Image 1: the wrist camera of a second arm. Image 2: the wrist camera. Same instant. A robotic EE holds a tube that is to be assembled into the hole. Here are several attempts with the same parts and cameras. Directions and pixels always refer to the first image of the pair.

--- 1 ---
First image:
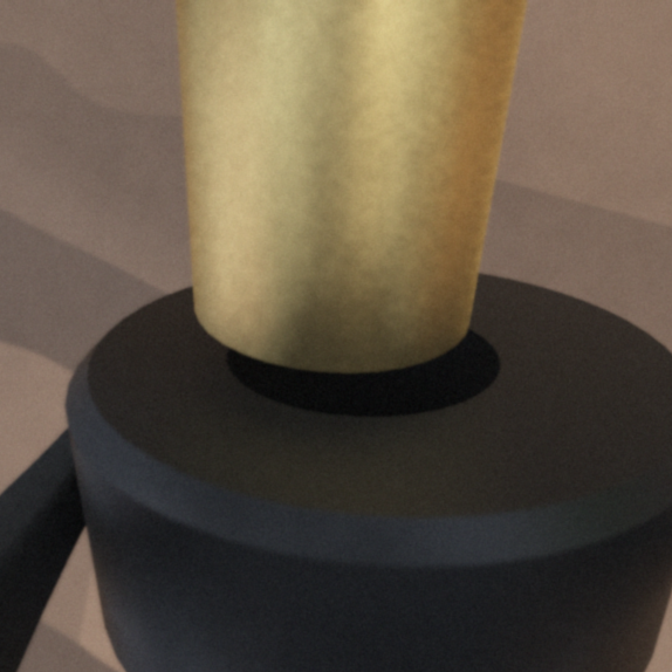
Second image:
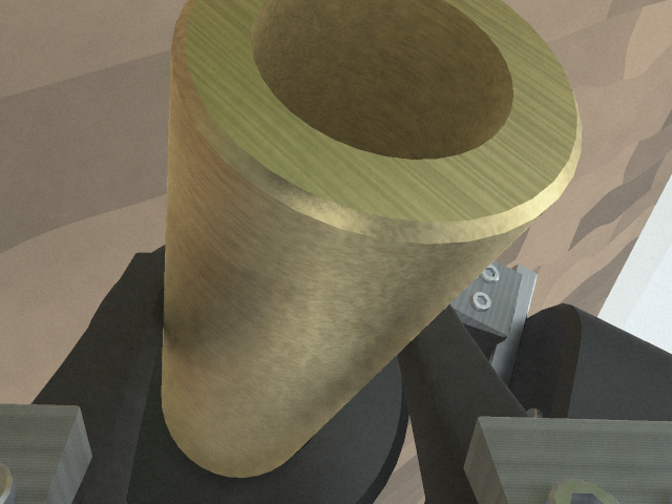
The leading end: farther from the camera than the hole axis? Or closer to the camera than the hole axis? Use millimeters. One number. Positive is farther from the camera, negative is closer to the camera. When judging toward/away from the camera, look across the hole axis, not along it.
1
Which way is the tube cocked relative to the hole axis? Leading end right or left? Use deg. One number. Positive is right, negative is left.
-2.6
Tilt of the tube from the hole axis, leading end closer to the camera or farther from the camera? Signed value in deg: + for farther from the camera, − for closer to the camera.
5.9
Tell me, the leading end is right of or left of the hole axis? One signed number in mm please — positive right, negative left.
-3
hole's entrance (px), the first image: (364, 350)
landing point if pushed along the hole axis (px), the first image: (334, 344)

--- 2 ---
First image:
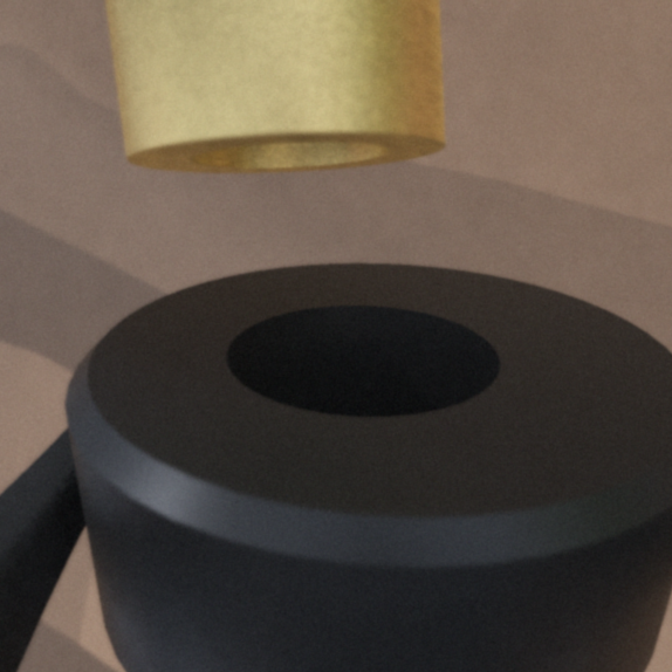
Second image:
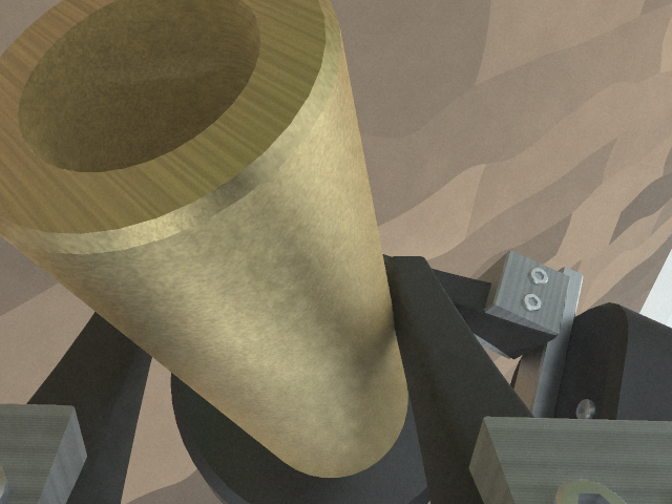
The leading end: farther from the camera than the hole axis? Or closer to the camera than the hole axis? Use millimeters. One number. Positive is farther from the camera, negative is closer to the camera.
-1
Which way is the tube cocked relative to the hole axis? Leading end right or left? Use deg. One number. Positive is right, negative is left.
4.9
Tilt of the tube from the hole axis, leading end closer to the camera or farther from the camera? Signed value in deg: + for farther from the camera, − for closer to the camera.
-12.8
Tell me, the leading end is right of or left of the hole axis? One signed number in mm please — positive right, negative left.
-8
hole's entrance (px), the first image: (364, 350)
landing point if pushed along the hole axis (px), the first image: (294, 351)

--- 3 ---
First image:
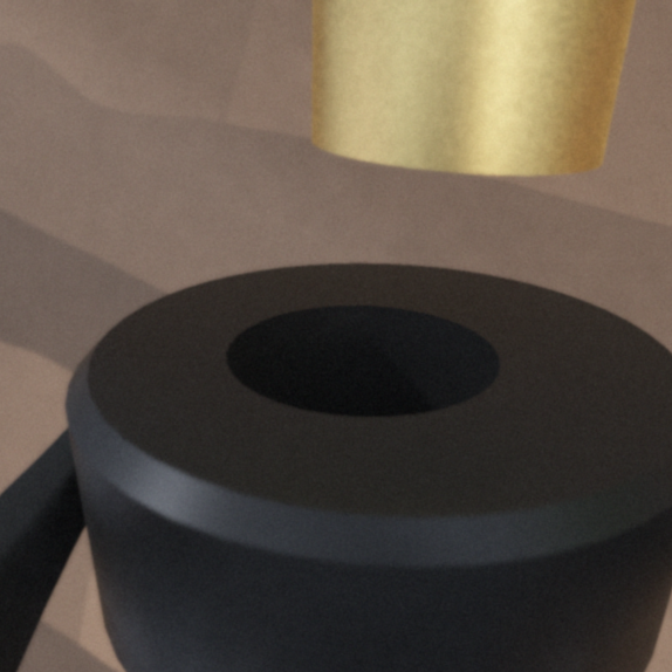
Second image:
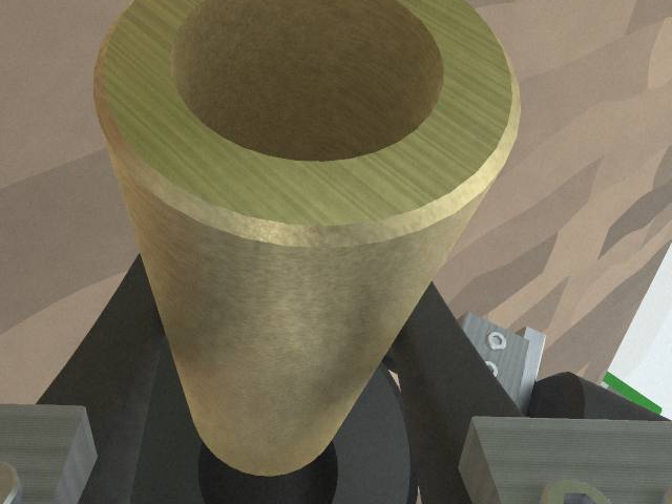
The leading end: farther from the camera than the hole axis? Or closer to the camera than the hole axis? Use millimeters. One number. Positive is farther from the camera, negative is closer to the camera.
5
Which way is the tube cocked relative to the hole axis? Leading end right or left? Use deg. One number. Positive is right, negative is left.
-1.0
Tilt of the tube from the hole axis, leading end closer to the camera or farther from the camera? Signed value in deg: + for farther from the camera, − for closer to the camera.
2.4
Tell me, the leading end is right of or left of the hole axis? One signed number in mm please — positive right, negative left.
8
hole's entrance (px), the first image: (364, 350)
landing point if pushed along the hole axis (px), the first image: (438, 339)

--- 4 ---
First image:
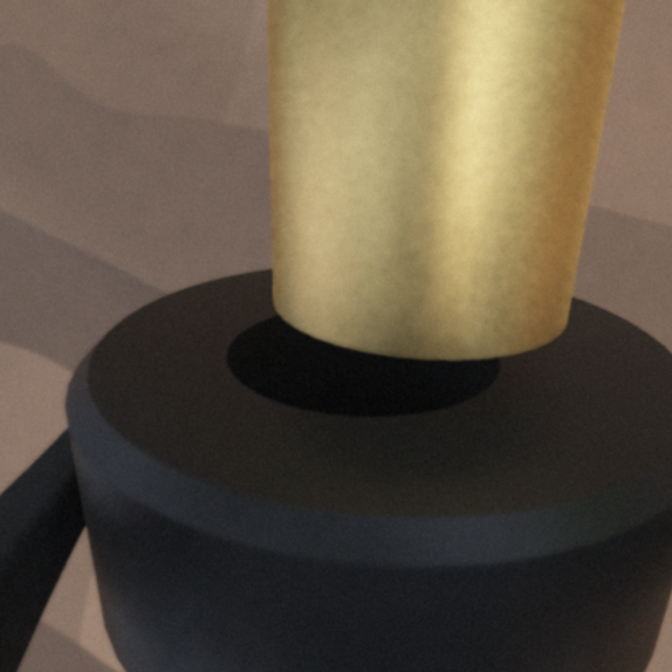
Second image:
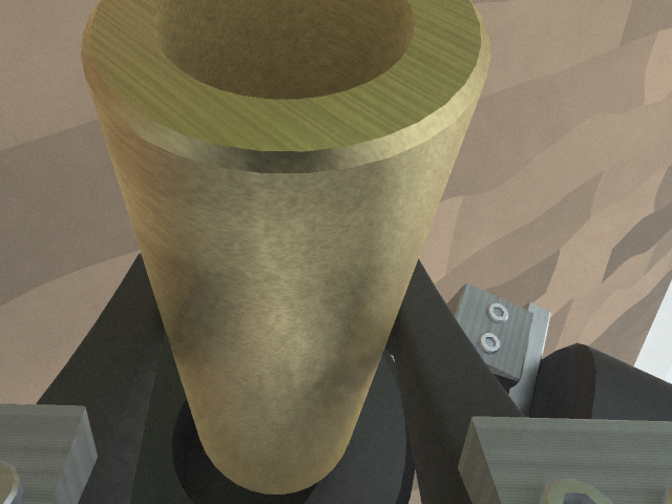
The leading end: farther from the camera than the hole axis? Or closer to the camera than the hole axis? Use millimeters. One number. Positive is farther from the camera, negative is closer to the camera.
-3
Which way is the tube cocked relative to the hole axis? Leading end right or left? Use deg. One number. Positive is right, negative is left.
-0.5
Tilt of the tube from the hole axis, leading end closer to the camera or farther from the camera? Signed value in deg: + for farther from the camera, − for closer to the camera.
0.2
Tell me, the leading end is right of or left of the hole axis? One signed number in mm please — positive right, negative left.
6
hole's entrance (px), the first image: (364, 350)
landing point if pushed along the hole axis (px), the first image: (415, 362)

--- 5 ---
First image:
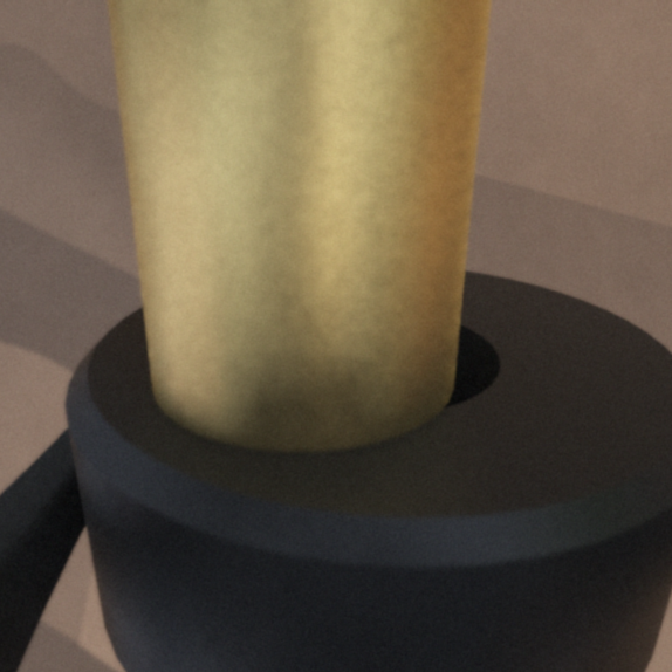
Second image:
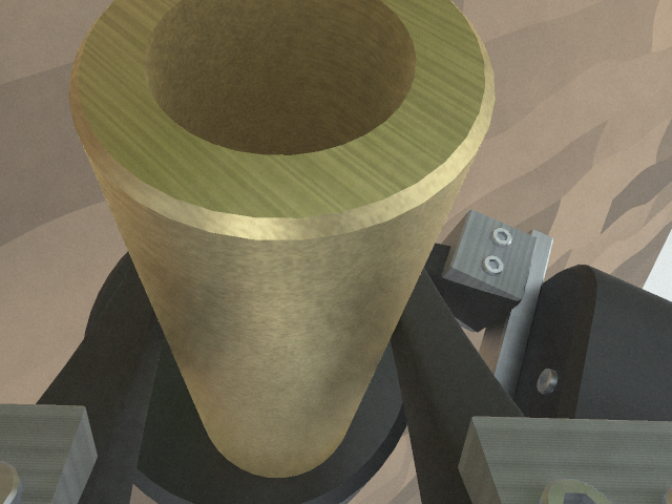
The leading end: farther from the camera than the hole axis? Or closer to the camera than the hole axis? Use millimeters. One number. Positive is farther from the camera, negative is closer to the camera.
-6
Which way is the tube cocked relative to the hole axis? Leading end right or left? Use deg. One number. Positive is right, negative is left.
0.0
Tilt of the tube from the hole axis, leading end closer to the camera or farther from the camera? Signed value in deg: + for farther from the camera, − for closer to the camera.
0.0
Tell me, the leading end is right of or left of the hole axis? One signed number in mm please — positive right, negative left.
-6
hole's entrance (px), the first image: (364, 350)
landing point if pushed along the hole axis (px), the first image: (307, 373)
